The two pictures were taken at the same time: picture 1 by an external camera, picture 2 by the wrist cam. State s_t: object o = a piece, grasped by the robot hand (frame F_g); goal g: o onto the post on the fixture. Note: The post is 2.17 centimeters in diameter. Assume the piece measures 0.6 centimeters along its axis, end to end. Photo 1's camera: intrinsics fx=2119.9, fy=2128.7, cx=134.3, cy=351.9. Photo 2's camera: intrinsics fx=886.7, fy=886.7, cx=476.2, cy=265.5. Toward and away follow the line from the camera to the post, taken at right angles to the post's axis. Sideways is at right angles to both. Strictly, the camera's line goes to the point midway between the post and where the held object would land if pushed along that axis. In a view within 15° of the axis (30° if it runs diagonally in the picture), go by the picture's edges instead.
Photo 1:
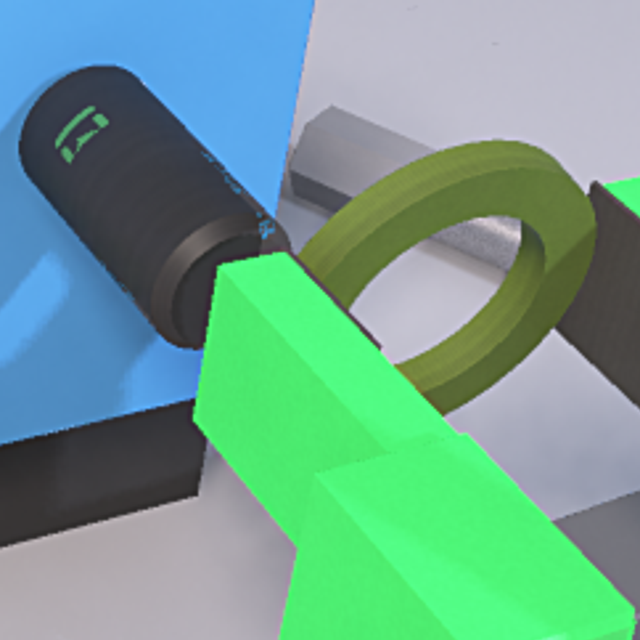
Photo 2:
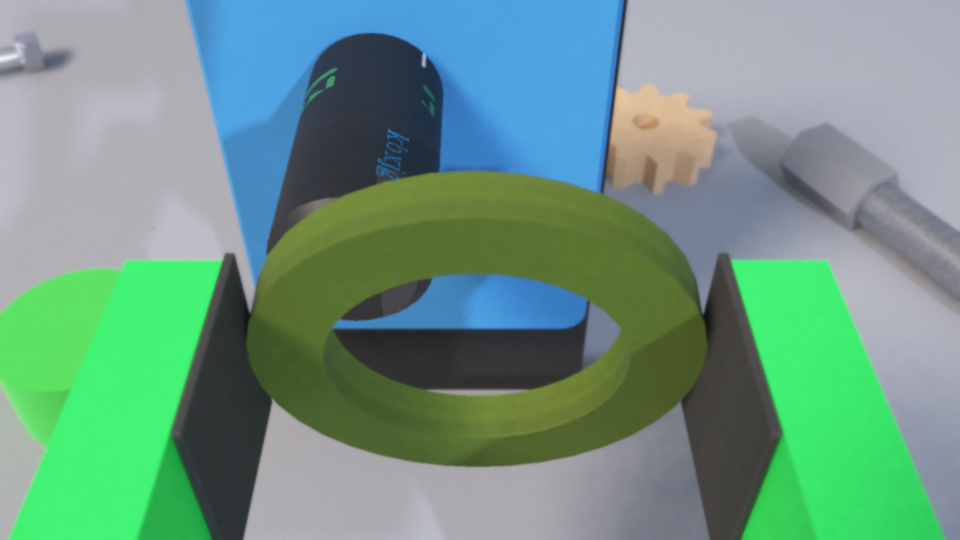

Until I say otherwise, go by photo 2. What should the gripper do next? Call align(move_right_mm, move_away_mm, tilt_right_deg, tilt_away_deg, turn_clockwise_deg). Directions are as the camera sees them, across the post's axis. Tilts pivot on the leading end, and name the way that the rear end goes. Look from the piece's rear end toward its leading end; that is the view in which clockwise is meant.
align(-15.1, 11.2, -1, -8, 0)
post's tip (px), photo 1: (229, 291)
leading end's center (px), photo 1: (416, 281)
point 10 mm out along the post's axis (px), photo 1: (268, 333)
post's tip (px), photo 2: (349, 273)
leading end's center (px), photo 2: (476, 321)
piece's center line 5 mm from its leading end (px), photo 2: (476, 361)
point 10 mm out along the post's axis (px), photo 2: (340, 331)
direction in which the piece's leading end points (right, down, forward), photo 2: [0.00, -0.79, 0.62]
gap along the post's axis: 17.3 mm
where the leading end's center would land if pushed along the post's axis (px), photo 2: (476, 216)
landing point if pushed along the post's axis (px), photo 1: (344, 210)

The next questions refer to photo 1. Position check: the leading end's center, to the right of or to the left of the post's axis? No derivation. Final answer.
right

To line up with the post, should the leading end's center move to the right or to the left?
left
